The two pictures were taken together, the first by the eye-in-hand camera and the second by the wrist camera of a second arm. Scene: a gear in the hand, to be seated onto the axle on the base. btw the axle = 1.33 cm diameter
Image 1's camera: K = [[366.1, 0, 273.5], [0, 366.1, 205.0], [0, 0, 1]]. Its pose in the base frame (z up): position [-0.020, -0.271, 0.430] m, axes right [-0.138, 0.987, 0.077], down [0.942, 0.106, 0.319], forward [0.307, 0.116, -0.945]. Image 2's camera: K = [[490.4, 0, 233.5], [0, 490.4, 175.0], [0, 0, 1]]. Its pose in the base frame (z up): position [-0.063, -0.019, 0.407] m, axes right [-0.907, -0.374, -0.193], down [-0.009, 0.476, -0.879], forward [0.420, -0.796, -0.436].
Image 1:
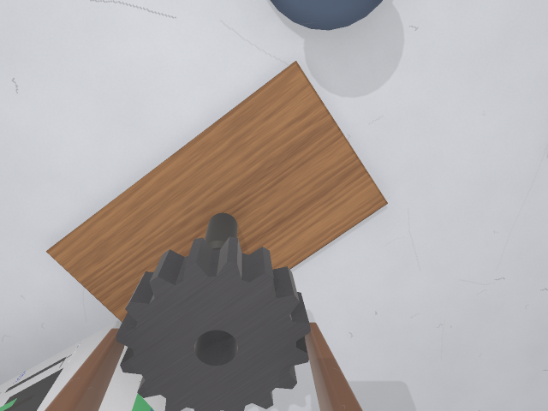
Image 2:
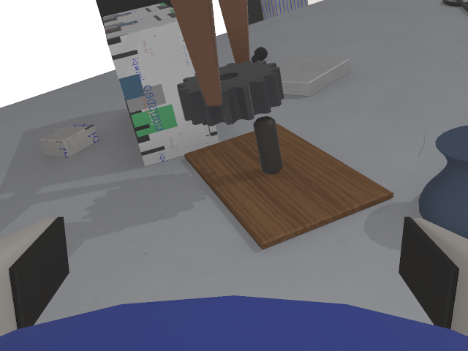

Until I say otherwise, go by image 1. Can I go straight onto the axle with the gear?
Not yet. Move the gear 3.0 mm left and 16.3 mm towards the camera. Then slide it straight on.
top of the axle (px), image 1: (218, 259)
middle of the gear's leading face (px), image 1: (219, 313)
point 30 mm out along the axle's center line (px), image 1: (211, 305)
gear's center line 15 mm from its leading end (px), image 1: (217, 341)
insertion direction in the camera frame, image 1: [-0.08, -0.32, 0.94]
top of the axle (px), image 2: (263, 119)
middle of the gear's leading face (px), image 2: (233, 106)
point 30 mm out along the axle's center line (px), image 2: (254, 70)
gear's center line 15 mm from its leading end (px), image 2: (228, 81)
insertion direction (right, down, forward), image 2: [0.19, 0.88, 0.44]
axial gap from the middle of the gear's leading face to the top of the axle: 10.2 mm
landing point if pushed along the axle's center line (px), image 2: (236, 122)
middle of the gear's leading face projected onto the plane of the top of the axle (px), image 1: (221, 297)
